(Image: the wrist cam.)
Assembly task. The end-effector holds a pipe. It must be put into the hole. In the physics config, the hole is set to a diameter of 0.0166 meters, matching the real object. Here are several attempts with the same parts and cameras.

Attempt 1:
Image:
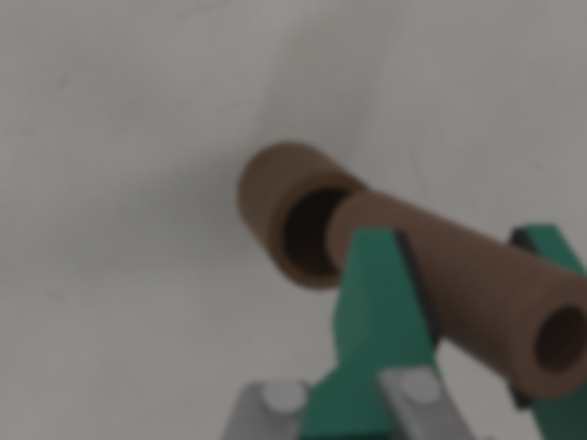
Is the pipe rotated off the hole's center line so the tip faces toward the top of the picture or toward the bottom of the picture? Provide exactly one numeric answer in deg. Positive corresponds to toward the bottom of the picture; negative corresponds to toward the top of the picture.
4
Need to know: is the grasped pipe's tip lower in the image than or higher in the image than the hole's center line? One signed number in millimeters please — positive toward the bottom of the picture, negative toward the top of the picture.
-2.1
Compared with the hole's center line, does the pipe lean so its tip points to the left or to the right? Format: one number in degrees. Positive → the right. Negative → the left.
-5
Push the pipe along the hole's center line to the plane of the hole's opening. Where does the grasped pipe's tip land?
[352, 220]

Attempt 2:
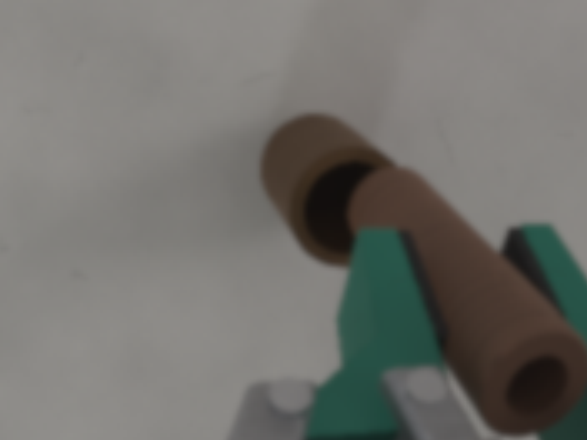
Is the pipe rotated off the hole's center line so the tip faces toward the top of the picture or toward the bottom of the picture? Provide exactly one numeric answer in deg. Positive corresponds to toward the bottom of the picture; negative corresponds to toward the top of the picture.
-4
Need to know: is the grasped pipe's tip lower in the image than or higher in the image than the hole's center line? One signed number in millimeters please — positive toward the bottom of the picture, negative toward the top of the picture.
-1.4
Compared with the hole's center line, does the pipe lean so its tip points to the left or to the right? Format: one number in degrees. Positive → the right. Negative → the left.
0
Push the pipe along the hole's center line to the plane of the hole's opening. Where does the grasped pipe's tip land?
[382, 199]

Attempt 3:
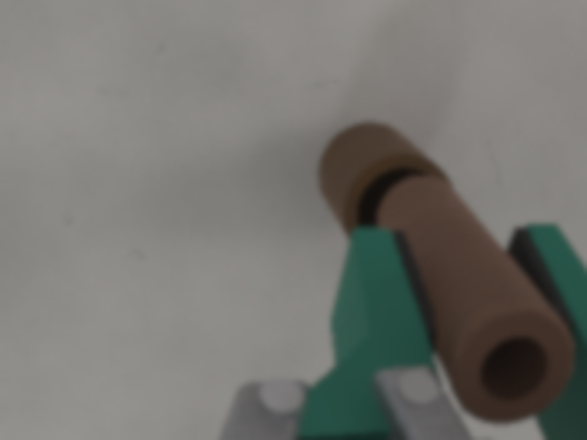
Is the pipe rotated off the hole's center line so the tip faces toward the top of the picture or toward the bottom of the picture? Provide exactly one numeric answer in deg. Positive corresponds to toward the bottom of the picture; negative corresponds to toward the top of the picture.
0
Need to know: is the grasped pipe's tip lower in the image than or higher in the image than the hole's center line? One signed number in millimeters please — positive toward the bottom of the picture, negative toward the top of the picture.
-2.6
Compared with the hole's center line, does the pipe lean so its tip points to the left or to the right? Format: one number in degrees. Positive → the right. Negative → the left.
4
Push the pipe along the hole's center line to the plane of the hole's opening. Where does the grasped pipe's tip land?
[402, 197]

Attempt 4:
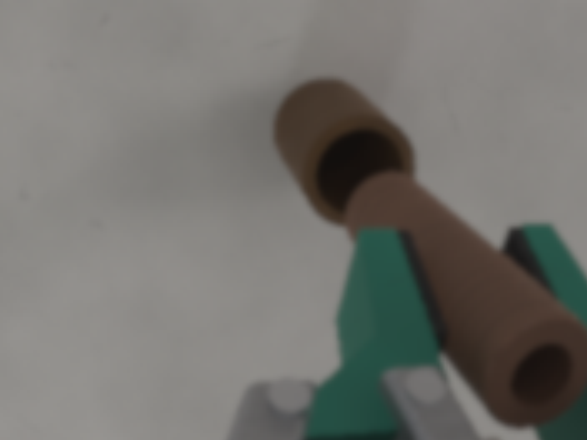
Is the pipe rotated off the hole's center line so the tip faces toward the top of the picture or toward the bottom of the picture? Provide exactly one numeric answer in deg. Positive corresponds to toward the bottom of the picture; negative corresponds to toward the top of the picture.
3
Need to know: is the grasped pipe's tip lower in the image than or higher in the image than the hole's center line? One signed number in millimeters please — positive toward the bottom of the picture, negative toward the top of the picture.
2.1
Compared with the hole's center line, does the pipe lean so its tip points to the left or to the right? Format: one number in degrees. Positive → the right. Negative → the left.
-1
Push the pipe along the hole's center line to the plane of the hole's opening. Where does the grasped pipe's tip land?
[362, 183]

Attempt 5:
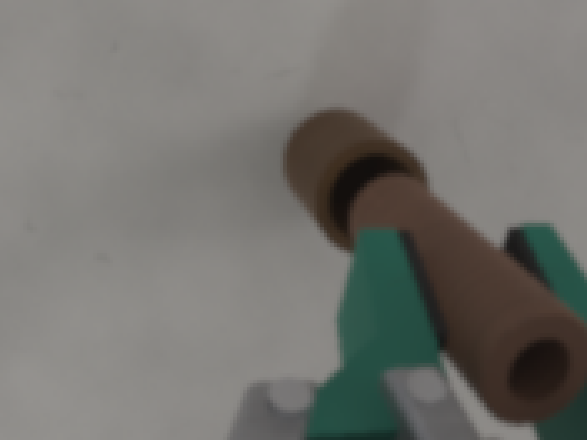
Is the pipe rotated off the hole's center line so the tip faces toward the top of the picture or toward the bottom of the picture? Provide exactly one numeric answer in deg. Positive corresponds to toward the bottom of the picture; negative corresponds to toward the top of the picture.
0
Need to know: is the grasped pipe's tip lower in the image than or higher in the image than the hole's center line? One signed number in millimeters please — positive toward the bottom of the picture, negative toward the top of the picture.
0.0
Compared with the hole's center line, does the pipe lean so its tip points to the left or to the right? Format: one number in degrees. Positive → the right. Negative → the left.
0
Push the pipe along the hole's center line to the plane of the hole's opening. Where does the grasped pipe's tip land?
[373, 199]

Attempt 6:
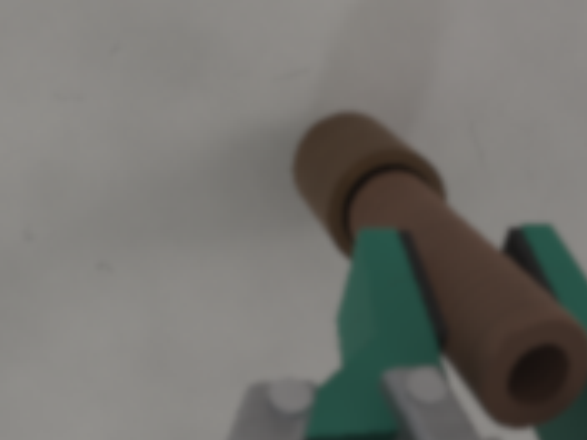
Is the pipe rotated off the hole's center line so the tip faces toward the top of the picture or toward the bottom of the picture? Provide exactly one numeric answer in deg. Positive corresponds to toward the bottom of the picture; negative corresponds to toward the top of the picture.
0
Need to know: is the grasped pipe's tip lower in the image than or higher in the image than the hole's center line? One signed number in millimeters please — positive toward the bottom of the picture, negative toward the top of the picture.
-0.1
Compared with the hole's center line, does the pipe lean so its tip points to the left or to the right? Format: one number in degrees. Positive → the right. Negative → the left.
0
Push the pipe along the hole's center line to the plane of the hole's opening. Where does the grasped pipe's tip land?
[387, 210]
